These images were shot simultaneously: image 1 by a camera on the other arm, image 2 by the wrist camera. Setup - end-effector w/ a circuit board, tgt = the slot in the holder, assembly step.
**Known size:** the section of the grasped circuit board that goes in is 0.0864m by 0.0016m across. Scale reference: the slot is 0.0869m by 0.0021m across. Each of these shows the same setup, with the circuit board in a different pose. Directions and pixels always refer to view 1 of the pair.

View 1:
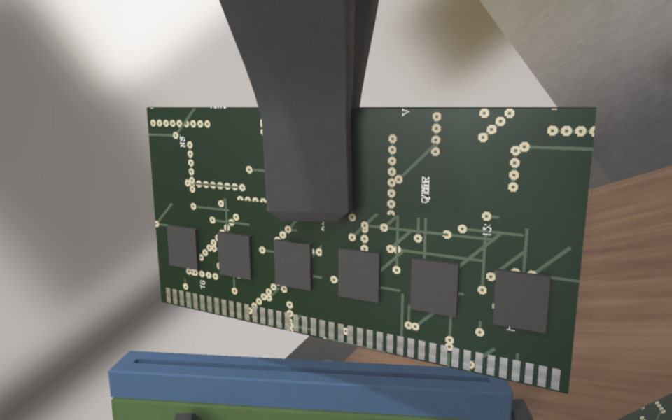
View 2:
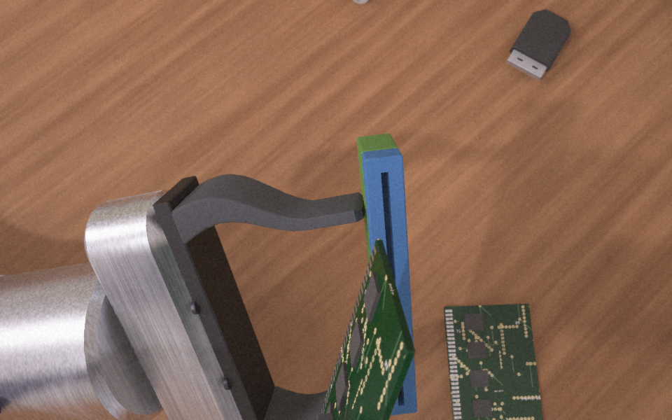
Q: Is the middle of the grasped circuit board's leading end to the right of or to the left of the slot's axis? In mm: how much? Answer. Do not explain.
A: 5.0 mm right

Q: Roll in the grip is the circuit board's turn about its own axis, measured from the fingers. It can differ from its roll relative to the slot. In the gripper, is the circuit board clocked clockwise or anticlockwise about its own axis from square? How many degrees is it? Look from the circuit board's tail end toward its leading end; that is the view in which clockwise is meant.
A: 16 deg clockwise

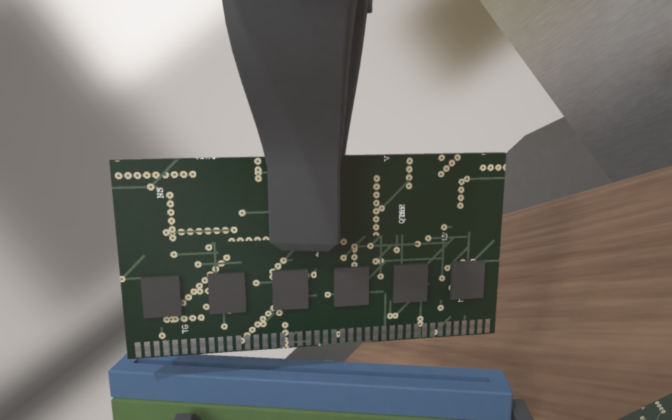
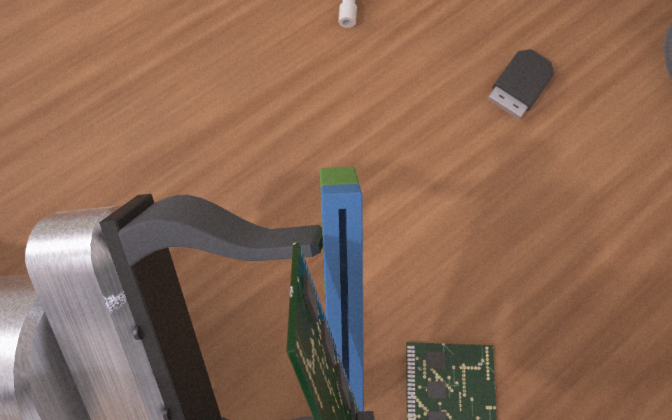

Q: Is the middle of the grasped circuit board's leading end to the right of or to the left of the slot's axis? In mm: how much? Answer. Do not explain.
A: 3.6 mm right

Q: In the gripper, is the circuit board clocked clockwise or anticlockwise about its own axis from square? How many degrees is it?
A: 15 deg anticlockwise
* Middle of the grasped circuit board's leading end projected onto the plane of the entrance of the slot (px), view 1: [320, 374]
